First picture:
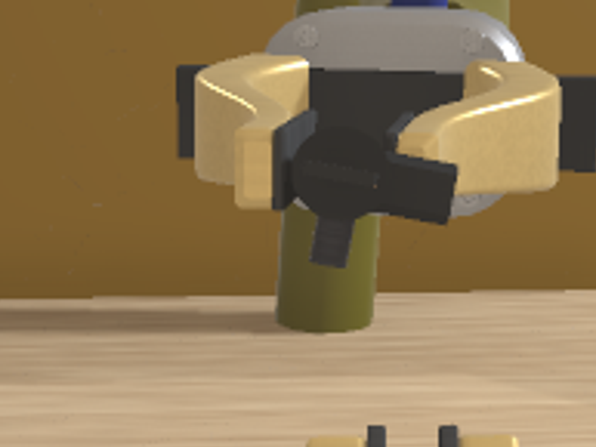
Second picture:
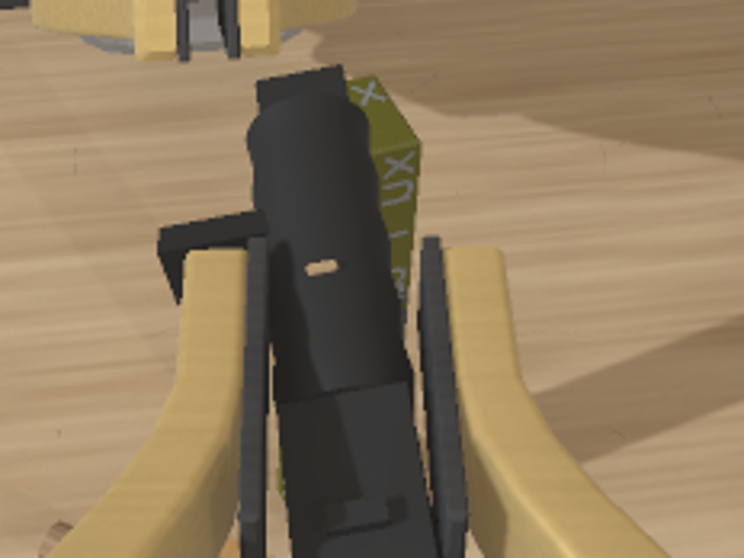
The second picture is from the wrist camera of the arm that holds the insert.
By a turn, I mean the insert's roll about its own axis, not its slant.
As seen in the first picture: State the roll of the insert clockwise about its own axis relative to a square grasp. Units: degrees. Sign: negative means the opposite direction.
9
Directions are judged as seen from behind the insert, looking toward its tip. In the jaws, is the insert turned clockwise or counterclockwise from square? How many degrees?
counterclockwise, 9 degrees
